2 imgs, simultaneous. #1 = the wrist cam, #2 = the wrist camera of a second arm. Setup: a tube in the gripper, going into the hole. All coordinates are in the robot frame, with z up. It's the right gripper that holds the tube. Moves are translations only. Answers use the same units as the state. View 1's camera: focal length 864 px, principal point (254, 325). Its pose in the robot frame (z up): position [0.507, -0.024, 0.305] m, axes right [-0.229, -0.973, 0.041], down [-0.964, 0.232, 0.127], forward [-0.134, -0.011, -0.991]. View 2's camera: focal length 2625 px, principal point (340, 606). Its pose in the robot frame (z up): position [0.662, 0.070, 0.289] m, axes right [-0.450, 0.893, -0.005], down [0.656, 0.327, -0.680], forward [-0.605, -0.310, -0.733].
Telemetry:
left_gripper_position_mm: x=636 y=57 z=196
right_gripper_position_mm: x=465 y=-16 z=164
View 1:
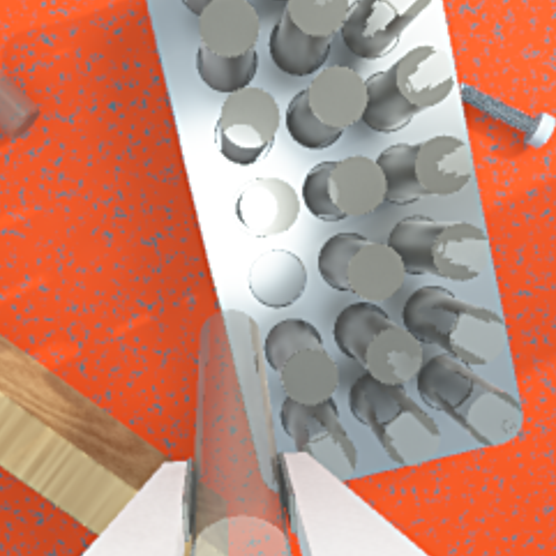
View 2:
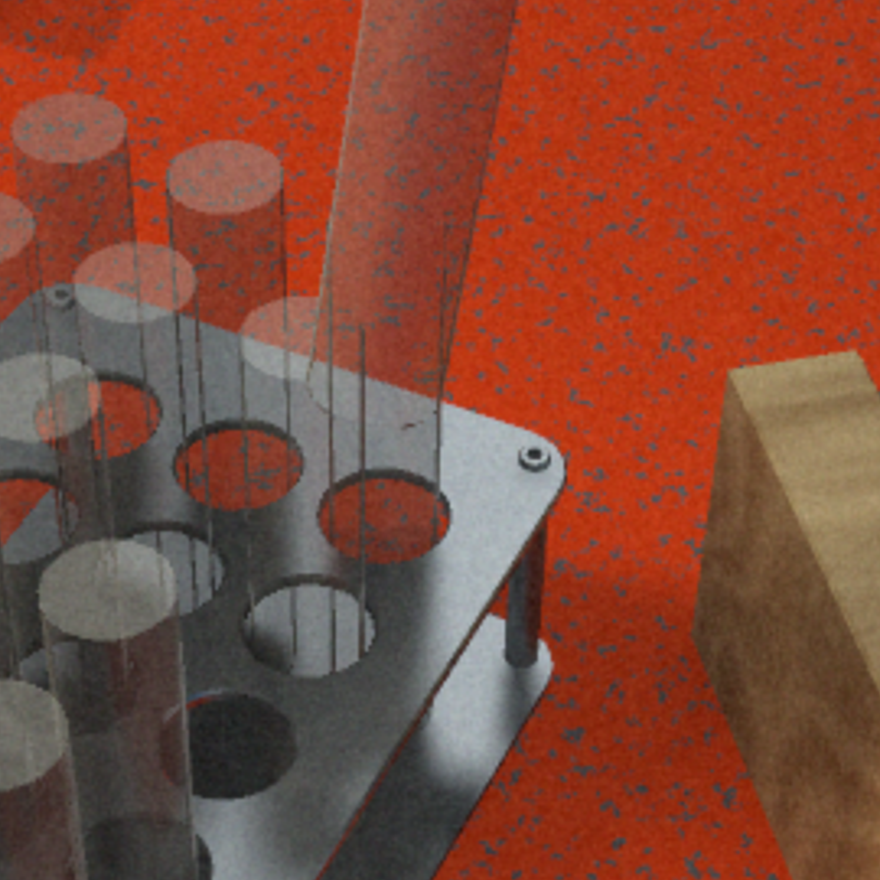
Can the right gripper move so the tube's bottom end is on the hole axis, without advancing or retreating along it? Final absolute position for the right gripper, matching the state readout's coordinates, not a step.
x=471 y=-33 z=164
